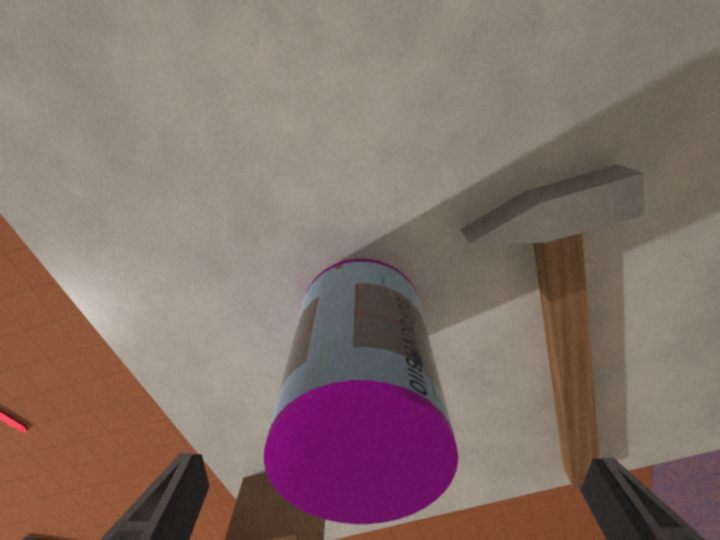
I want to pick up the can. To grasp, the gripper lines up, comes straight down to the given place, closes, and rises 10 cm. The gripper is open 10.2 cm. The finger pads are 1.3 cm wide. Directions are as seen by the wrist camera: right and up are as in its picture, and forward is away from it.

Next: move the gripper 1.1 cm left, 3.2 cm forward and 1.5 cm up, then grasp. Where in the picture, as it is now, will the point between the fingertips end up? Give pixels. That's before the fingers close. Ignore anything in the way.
(356, 382)

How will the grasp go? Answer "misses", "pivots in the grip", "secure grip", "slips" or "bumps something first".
slips

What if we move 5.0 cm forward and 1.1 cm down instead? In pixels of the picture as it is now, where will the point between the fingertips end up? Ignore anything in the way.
(384, 435)

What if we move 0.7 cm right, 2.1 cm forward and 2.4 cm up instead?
(412, 365)

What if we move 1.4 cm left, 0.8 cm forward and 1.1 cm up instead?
(345, 418)
